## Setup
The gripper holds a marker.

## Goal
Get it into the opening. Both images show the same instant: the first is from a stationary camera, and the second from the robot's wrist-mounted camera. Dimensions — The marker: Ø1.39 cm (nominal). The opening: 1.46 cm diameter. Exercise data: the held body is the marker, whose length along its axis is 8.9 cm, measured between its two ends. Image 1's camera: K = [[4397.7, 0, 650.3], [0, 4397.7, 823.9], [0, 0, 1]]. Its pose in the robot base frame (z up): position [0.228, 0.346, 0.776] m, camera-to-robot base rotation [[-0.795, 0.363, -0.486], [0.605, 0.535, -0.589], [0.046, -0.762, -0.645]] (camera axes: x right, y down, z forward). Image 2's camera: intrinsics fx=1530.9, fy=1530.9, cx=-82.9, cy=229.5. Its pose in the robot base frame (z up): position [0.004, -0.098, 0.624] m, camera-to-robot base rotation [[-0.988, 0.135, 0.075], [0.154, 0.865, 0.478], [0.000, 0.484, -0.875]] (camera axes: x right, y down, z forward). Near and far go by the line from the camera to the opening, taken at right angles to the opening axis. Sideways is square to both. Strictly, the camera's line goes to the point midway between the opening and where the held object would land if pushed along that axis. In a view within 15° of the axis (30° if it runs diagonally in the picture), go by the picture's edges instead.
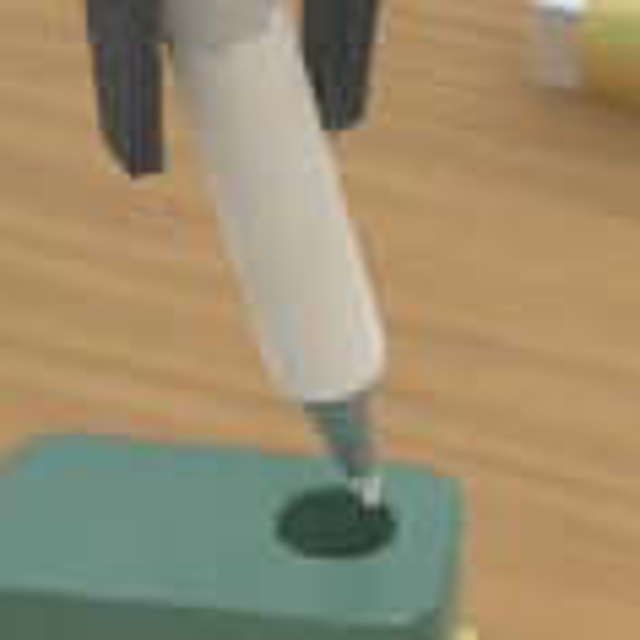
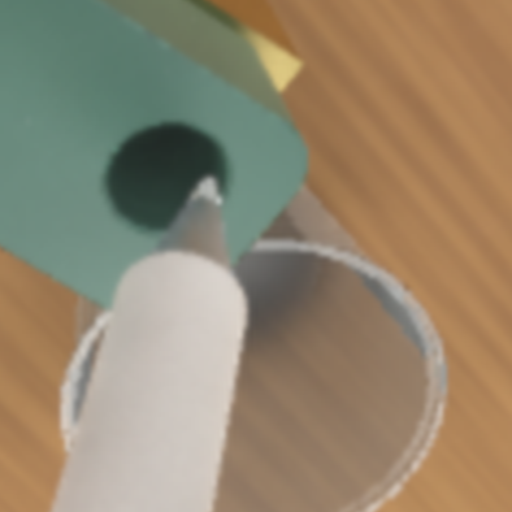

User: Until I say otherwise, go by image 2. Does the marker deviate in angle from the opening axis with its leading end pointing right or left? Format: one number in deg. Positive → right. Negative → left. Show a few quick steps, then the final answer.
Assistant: Leading end at (209, 183)
50 mm back along its center line: (144, 457)
If it were straight, that would be at (300, 431)
The difference has a component of 156.0 px left
At about 10.82 px/mm, that's 156.0 / 10.82 = 14.4 mm
Its rear end leans asin(14.4 / 50) = 17° that way, so its leading end points right
So: +17
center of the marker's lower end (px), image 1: (371, 501)
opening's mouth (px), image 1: (335, 520)
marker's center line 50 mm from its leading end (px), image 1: (281, 208)
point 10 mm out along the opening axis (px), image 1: (335, 453)
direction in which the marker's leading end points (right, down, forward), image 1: [0.15, 0.60, 0.78]
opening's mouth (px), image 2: (167, 180)
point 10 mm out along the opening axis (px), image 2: (179, 219)
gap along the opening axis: 1.1 mm
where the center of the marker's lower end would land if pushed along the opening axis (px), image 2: (207, 178)
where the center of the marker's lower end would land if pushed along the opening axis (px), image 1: (371, 509)
